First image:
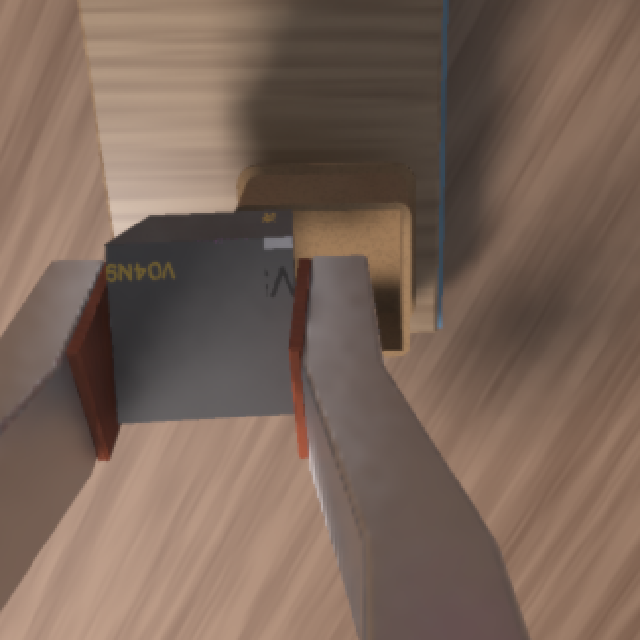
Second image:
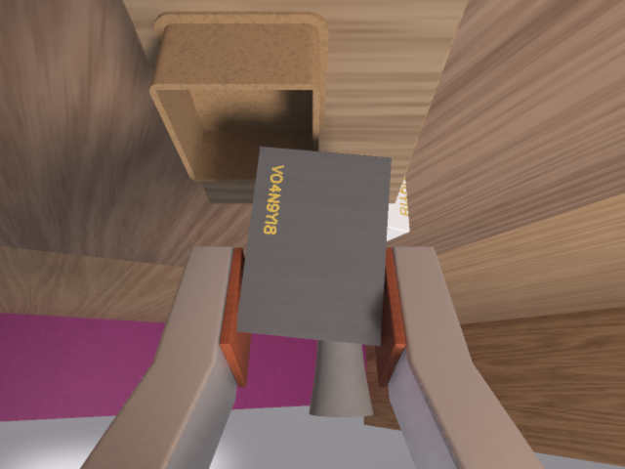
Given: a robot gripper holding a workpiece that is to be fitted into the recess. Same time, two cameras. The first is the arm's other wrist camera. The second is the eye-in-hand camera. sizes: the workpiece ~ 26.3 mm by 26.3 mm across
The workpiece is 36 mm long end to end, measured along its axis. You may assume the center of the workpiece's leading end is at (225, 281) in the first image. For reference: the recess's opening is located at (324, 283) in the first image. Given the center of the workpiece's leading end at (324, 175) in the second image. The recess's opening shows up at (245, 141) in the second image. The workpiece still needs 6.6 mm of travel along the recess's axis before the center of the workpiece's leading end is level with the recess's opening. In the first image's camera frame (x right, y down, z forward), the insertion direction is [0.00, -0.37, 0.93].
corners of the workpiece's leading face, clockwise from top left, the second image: (260, 146), (391, 157), (373, 197), (274, 188)
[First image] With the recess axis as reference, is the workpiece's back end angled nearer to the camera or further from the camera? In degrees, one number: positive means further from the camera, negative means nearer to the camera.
-15
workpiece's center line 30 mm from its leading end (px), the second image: (311, 306)
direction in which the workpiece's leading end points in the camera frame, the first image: [-0.09, -0.13, 0.99]
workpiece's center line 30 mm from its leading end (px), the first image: (209, 320)
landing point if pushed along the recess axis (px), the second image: (324, 152)
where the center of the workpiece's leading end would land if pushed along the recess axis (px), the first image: (230, 266)
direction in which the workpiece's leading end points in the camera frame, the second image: [0.10, -0.97, 0.21]
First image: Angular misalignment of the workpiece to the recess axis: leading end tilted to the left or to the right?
left
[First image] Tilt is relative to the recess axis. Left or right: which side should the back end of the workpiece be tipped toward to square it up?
Left
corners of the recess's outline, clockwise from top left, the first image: (240, 212), (402, 209), (403, 350), (251, 353)
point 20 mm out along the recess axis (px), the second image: (238, 217)
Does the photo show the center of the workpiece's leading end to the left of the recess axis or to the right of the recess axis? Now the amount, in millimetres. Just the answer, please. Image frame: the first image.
left, 19 mm
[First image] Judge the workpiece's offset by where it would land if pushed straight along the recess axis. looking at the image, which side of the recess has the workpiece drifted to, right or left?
left
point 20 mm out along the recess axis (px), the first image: (318, 334)
